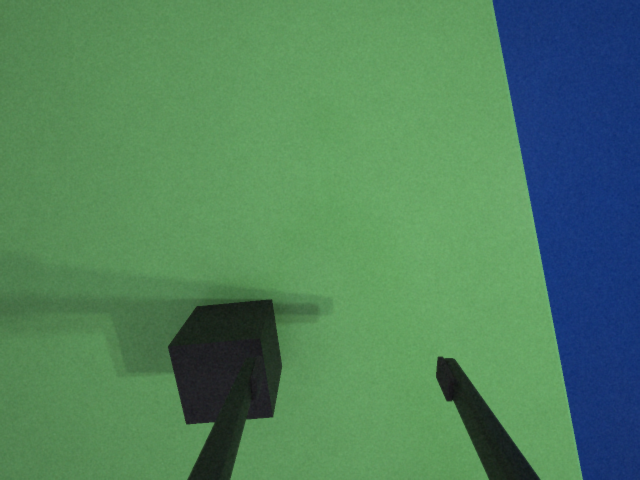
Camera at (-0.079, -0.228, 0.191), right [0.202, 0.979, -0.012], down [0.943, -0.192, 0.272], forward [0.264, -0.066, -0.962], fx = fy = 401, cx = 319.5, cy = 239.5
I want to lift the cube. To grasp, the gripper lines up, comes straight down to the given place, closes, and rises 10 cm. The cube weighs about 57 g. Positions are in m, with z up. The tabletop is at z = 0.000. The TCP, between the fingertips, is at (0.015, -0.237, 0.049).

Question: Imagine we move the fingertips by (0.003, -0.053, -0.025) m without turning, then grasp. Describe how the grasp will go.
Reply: It's held firmly, and lifts cleanly.
